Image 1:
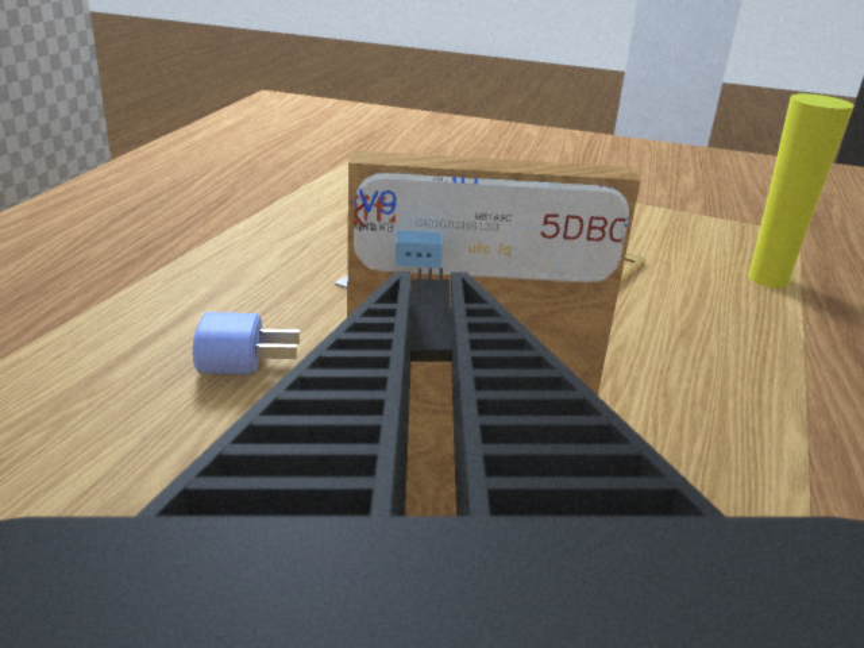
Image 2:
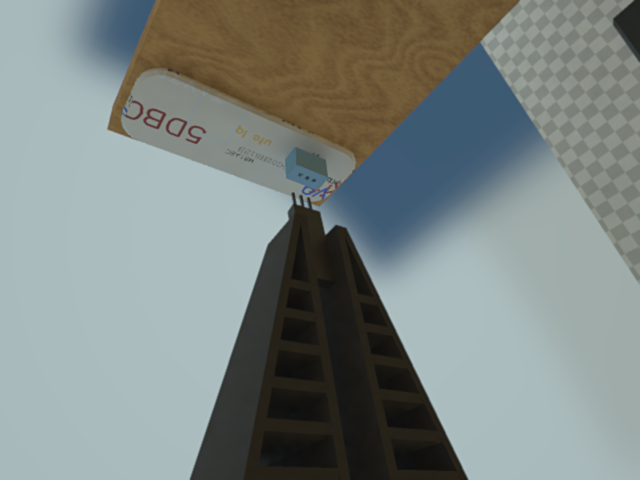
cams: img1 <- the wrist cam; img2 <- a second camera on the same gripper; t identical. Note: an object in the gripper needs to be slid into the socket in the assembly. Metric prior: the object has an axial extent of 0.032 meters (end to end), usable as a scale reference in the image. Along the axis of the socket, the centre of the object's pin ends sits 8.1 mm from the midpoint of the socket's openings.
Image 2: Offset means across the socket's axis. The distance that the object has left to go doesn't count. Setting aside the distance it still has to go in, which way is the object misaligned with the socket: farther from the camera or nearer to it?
Nearer
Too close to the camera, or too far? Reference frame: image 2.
Too close.
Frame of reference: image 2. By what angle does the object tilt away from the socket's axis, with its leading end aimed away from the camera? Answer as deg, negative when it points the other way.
7
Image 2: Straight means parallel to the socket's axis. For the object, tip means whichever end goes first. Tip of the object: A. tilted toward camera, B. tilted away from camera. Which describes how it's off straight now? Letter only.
B
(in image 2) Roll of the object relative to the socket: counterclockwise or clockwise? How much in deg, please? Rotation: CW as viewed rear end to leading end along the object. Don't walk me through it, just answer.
Counterclockwise, 4 degrees
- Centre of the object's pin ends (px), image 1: (430,269)
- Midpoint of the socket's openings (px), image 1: (418,255)
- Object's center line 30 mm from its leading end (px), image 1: (431,349)
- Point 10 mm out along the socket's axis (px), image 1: (418,272)
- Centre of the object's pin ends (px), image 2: (300,195)
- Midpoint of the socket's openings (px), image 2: (307,177)
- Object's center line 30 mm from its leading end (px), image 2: (316,275)
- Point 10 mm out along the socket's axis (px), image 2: (309,203)
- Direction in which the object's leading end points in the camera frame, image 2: [-0.16, -0.72, 0.68]
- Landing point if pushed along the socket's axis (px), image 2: (298,175)
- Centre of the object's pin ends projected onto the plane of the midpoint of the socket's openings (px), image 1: (430,255)
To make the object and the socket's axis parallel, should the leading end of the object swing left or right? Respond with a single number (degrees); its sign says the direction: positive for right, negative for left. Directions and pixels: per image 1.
1
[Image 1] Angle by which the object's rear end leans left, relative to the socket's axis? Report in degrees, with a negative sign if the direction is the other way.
-1
